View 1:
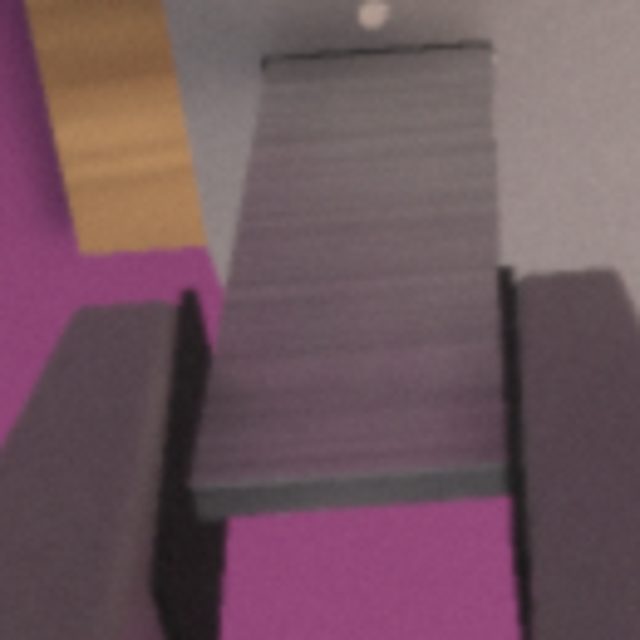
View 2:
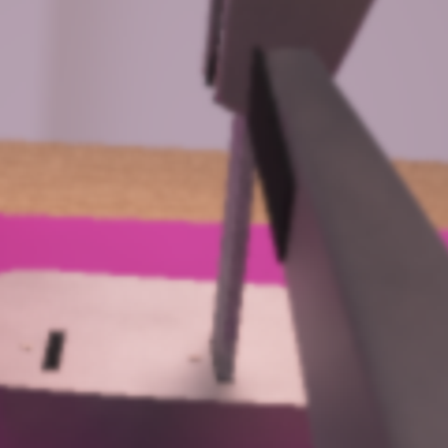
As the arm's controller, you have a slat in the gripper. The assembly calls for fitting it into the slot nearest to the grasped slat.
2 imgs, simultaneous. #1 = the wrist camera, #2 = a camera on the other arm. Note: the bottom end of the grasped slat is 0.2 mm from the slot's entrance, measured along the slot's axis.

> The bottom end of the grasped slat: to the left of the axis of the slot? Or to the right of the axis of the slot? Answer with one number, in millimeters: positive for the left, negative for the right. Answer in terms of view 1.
-0.2
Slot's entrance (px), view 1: (378,66)
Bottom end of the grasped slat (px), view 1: (381,67)
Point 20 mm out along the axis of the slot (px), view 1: (370,191)
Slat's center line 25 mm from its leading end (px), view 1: (369,229)
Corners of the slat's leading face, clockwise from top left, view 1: (266,60), (492,44), (495,73), (271,89)
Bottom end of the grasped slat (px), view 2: (221,359)
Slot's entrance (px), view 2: (221,360)
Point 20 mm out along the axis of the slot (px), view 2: (234,238)
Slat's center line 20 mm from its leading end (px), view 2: (234,236)
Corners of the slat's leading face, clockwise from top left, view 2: (210,339), (224,340), (233,381), (218,380)
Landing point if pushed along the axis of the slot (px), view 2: (221,360)
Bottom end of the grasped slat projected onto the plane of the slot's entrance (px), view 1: (381,65)
